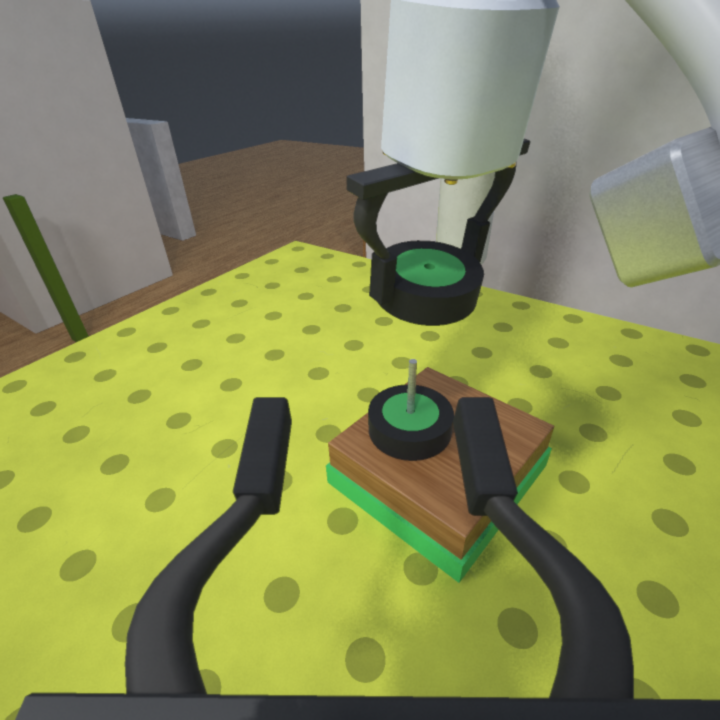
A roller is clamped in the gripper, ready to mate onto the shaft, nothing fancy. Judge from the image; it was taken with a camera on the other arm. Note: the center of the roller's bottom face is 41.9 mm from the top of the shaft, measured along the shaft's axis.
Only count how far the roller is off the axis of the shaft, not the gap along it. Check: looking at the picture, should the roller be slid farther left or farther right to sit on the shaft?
Farther left
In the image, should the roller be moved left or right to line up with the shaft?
Left
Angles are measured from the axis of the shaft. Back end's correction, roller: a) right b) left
b
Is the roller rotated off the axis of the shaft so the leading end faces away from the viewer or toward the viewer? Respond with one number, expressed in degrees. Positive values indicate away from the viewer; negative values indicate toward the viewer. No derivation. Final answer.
7
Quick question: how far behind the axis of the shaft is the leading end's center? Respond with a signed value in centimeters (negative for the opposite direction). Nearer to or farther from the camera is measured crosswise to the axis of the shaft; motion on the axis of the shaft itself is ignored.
0.13
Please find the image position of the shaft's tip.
[413, 361]
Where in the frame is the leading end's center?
[424, 294]
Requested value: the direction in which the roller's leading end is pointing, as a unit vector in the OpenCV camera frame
[-0.03, 0.72, 0.69]
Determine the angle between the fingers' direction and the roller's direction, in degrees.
0°
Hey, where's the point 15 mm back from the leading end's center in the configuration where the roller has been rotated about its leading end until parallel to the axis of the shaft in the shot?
[426, 268]
